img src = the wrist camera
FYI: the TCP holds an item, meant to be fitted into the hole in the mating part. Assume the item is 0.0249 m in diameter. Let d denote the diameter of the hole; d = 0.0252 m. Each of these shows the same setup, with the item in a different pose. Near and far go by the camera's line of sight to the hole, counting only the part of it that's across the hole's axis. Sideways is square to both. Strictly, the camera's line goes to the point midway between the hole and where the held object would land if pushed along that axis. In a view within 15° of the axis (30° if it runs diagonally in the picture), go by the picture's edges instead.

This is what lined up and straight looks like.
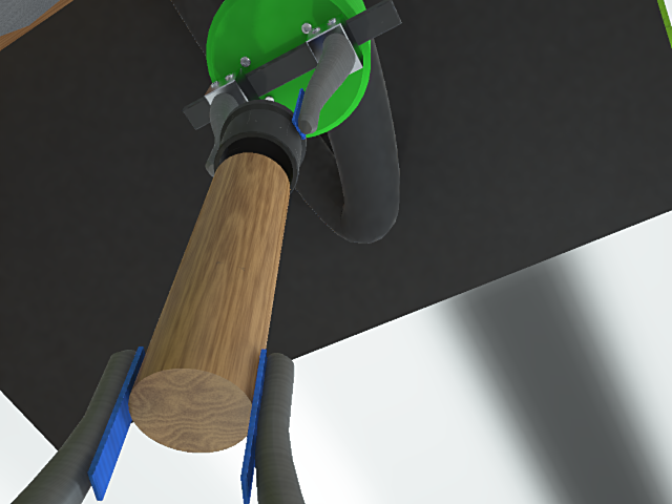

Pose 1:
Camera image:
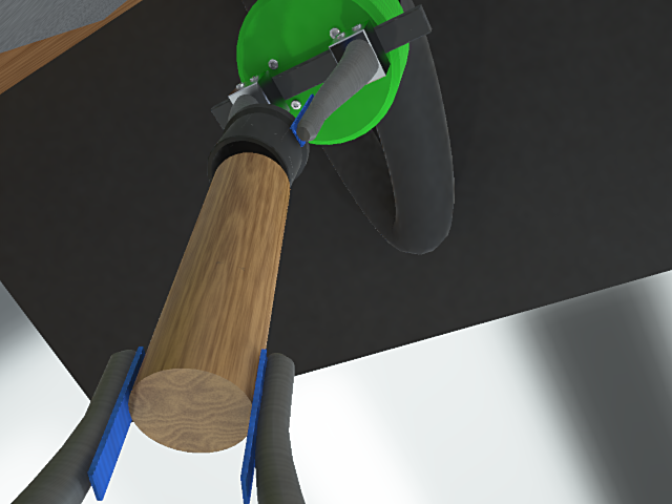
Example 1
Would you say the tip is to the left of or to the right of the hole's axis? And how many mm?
right, 3 mm
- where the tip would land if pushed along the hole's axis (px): (257, 177)
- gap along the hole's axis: 7 mm

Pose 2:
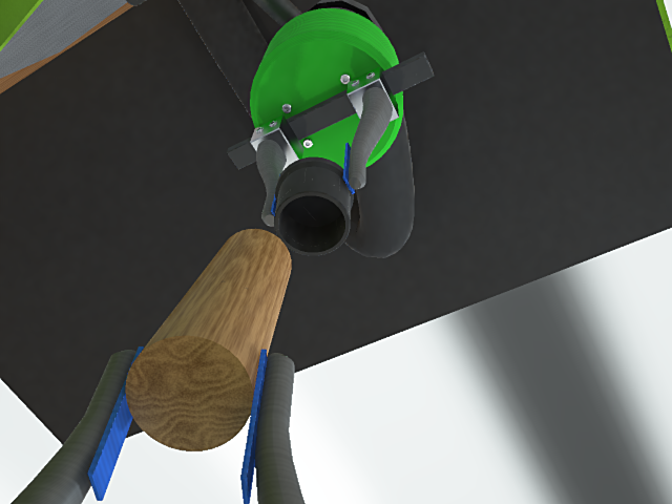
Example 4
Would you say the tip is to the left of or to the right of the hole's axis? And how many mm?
left, 18 mm
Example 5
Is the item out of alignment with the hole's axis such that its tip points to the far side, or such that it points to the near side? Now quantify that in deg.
far side, 20 deg
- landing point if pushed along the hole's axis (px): (263, 225)
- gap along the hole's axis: 25 mm
